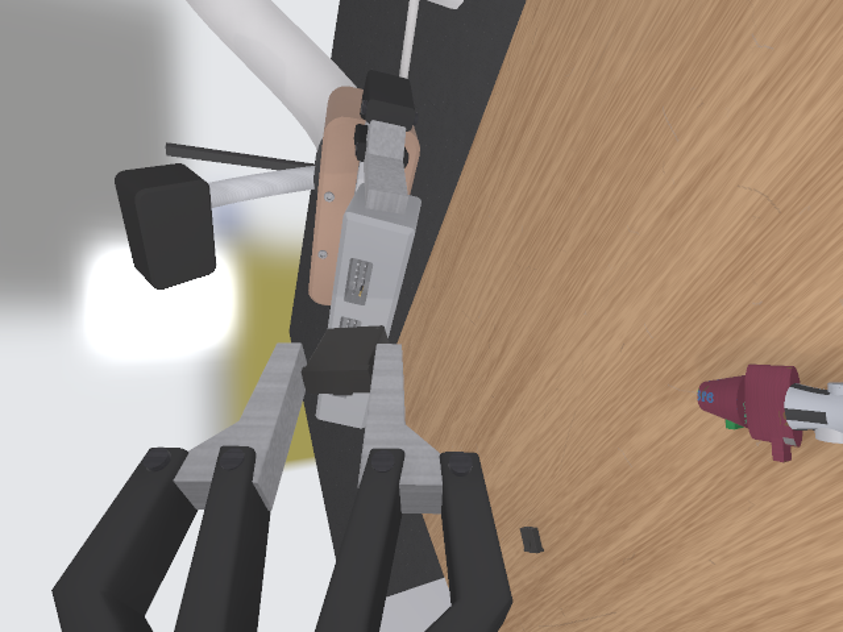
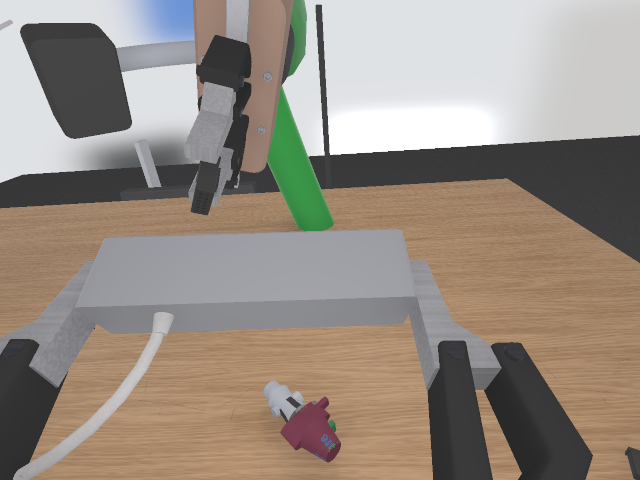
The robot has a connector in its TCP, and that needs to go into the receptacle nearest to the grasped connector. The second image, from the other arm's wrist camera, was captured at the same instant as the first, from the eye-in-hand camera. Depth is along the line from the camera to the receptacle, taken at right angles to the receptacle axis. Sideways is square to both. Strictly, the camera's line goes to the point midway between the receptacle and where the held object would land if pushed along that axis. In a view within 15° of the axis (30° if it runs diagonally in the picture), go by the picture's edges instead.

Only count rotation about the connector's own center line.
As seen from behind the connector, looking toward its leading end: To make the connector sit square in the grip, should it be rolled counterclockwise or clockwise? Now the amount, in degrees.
11 deg clockwise
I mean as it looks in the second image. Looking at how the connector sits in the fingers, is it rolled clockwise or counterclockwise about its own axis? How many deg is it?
11 deg clockwise
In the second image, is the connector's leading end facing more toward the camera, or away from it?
Toward
